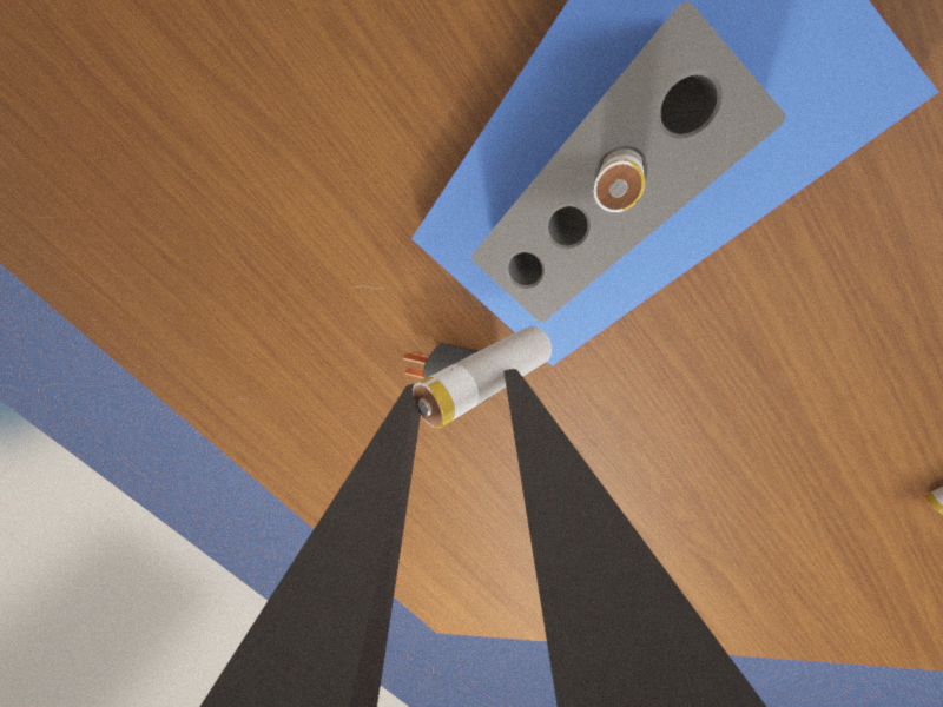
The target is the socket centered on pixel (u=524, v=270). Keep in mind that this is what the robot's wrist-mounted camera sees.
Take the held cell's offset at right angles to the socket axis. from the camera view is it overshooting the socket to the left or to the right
to the right

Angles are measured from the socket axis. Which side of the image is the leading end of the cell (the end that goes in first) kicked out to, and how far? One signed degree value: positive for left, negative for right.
-26°

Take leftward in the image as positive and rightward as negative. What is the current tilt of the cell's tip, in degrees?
-26°

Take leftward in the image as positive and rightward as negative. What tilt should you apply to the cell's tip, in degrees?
26°

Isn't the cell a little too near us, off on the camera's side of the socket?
No
